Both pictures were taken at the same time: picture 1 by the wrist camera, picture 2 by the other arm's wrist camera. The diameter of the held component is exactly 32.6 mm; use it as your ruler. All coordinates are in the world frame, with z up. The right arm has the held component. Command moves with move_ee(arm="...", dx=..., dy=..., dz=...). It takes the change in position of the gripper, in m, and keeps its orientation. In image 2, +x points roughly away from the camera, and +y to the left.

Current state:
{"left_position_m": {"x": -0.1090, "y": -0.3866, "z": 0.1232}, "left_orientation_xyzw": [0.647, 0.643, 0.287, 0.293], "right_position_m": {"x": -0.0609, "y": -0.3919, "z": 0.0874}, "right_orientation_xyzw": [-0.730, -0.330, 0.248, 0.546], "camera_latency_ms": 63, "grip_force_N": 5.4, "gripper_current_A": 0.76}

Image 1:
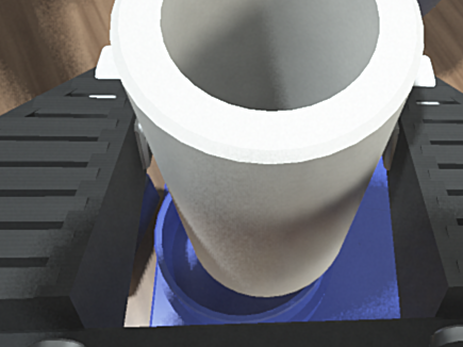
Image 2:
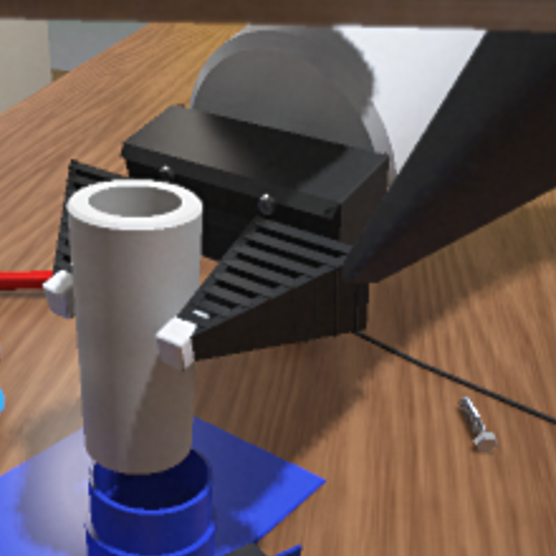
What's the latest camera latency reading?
63 ms
